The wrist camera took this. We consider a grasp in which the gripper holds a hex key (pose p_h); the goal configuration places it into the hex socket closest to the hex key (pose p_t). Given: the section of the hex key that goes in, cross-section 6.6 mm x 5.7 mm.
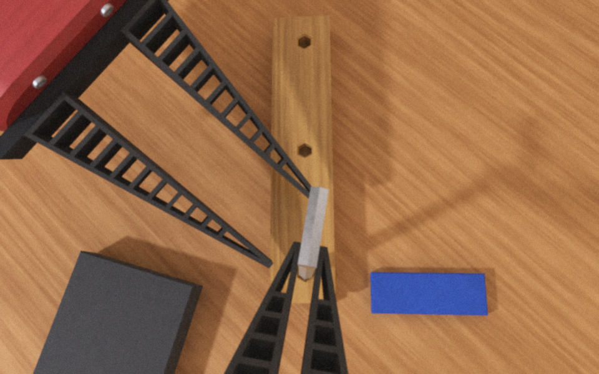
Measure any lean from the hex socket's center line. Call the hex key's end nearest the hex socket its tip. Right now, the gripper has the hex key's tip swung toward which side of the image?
Left

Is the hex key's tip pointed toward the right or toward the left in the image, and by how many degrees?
Toward the left, 4°

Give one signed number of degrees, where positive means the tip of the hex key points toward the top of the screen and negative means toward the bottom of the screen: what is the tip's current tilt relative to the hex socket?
-3

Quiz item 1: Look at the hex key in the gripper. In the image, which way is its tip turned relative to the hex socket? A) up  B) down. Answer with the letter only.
B

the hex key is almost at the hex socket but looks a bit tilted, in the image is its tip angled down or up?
its tip is angled down.

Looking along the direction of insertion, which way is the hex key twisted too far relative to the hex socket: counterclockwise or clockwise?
clockwise

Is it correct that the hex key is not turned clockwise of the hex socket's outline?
No
